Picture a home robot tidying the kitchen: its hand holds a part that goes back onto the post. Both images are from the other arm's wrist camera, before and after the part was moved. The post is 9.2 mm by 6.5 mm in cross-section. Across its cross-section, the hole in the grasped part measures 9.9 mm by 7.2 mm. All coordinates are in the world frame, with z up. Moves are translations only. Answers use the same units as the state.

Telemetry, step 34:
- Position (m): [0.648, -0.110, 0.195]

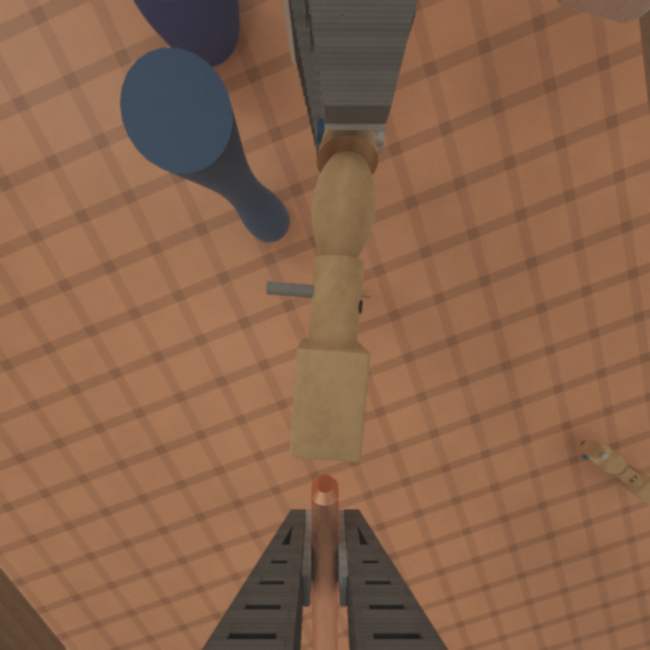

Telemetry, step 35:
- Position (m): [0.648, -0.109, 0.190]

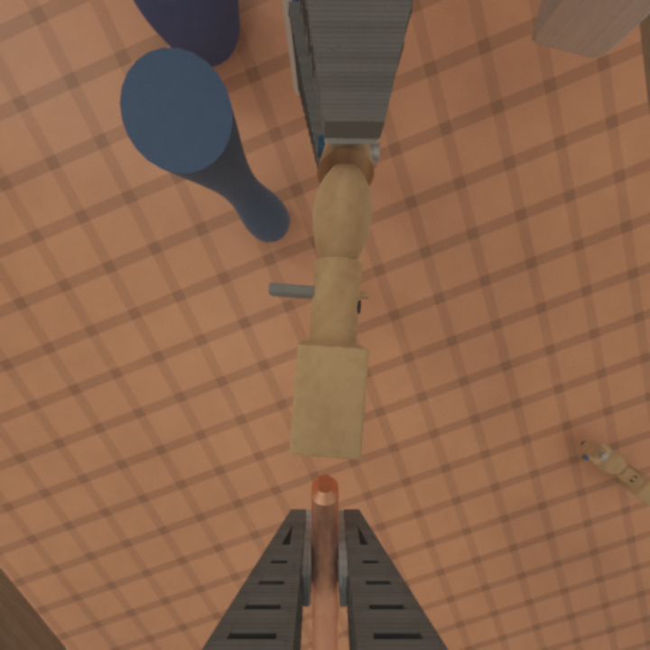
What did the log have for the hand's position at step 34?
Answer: [0.648, -0.110, 0.195]

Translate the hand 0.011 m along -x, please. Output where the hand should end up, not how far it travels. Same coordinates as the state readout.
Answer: [0.637, -0.109, 0.190]
